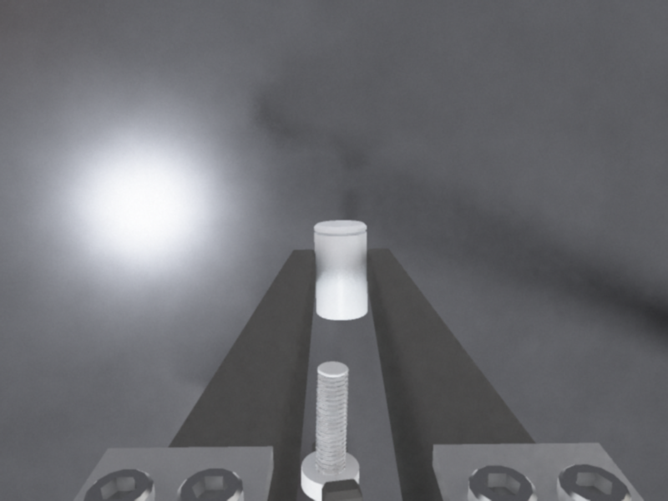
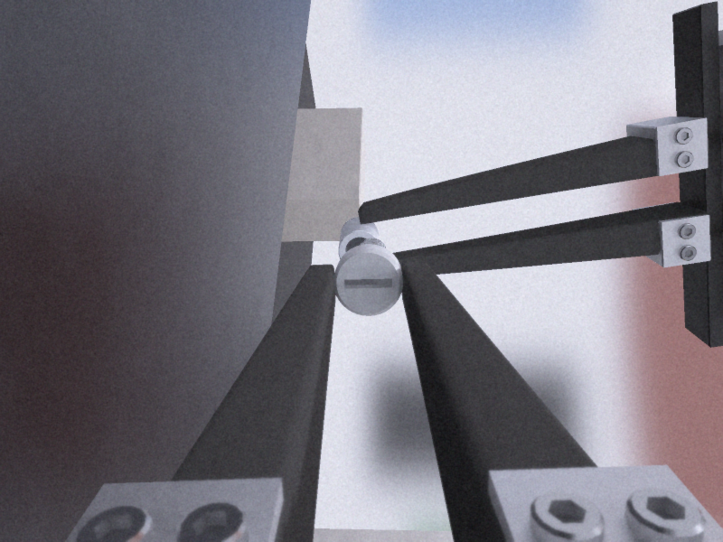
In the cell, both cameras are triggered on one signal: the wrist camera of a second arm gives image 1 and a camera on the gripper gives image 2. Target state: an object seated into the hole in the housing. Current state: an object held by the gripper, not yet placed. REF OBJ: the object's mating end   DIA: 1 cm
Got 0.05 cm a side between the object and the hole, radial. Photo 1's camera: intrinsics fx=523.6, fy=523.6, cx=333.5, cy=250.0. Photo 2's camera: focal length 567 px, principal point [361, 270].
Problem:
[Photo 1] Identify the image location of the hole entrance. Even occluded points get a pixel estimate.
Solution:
[341, 312]

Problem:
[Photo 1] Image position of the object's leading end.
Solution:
[333, 367]

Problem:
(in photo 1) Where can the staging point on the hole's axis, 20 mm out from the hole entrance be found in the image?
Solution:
[343, 371]

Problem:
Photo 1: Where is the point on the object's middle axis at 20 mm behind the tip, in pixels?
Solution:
[331, 425]

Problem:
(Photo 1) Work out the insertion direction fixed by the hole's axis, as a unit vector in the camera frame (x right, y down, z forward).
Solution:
[-0.02, -0.98, -0.19]

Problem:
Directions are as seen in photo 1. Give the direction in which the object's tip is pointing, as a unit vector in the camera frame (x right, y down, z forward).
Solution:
[0.02, -0.97, -0.23]

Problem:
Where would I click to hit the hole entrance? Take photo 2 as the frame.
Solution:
[359, 251]

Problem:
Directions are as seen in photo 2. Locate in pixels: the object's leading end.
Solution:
[372, 251]

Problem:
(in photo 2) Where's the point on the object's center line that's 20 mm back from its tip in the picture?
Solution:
[370, 264]

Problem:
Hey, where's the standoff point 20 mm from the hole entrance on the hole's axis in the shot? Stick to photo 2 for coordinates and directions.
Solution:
[360, 265]

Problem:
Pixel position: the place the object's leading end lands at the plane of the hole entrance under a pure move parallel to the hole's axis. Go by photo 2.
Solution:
[371, 240]

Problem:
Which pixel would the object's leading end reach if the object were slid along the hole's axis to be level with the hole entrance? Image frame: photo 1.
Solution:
[331, 317]

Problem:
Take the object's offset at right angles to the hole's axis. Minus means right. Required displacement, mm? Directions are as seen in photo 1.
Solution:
-3.2 mm

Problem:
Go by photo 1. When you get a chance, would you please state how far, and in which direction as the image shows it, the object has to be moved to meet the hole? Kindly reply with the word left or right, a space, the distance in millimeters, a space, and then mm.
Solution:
right 3.2 mm

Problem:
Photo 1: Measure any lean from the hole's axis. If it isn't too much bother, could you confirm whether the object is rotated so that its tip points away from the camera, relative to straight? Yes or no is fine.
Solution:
No

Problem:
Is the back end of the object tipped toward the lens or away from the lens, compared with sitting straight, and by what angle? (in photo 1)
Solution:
Away from the lens, 3°

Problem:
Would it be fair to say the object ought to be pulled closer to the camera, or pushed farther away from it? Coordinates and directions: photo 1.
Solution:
pushed

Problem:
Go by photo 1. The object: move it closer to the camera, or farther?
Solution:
Farther

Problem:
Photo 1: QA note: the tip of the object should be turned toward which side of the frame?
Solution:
Left

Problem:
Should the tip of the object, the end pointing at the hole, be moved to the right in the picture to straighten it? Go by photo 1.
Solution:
No

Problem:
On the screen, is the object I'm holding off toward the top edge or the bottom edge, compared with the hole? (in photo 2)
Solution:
top

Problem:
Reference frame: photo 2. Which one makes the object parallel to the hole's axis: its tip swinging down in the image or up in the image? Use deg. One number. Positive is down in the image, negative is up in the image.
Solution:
-2

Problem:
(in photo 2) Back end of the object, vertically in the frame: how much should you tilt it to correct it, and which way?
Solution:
2°, down
